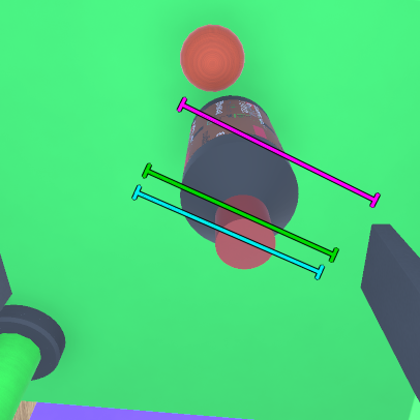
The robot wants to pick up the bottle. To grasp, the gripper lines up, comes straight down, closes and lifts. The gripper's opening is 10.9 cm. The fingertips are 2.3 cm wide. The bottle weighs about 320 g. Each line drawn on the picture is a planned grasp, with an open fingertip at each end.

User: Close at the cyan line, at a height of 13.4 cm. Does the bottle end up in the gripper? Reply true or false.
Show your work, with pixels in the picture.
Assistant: Open fingertips: (136, 192) and (319, 272)
Way in: clear.
The fingers overlap it by 2.3 cm from their tips.
Width at the pads: 2.7 cm
Once gripped, the pads press on it head-on.
Weight: about 320 g
Center of mass: (235, 166), 0.8 cm horizontally from the middle of where it's gripped
The pads can hold that.
Answer: true
